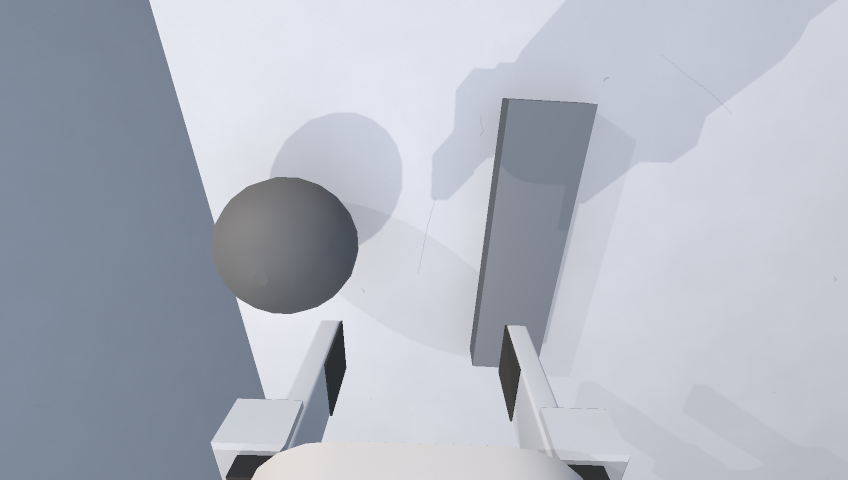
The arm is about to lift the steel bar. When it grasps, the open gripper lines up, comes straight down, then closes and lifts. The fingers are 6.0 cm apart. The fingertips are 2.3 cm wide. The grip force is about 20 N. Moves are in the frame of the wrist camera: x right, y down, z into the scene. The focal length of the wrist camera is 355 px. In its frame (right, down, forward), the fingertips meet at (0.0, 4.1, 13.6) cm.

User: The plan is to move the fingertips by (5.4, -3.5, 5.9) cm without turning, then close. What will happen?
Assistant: It's held firmly, and lifts cleanly.

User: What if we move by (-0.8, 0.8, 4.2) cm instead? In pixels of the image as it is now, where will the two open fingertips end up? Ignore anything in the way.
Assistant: (347, 337) and (467, 340)

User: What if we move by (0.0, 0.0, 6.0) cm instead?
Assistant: (368, 312) and (477, 315)

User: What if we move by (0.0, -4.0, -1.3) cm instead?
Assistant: (336, 239) and (509, 244)

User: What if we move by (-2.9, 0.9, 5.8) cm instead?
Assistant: (315, 330) and (425, 333)
